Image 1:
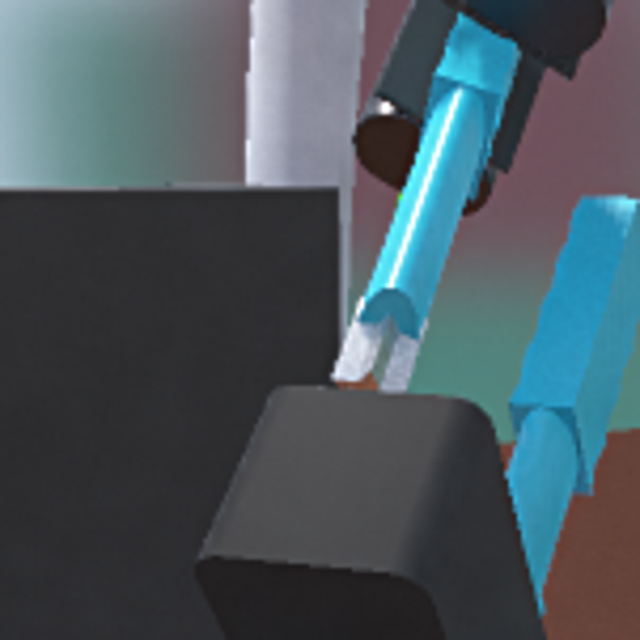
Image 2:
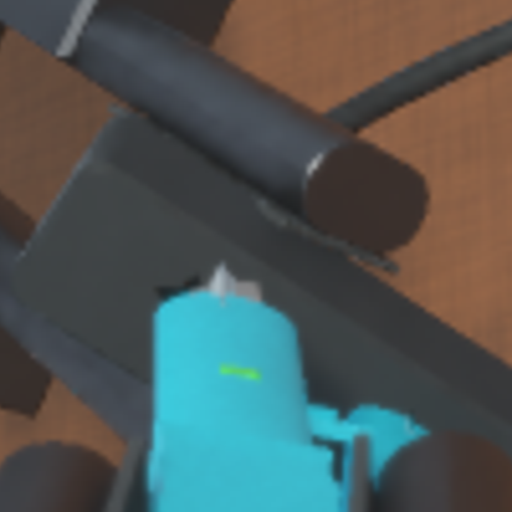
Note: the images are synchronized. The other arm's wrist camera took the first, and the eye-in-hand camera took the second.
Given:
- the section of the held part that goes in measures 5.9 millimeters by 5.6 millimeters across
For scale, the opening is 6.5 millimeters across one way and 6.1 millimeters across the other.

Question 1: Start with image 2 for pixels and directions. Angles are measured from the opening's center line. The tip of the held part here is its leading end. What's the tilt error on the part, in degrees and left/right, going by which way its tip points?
6° left

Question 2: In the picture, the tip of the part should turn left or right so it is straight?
right

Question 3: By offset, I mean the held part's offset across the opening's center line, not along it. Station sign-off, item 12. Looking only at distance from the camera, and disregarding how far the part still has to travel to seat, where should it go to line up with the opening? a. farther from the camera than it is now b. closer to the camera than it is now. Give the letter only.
a

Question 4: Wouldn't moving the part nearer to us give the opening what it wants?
No

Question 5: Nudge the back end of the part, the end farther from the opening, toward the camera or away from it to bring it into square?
Away from it

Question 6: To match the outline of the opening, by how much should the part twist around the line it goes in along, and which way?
Clockwise, 22°.

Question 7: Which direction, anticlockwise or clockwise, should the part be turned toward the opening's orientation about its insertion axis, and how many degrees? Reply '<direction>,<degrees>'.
clockwise,22

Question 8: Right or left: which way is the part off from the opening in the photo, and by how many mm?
Right, 2.8 mm

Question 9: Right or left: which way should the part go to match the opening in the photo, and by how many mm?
Left, 2.8 mm
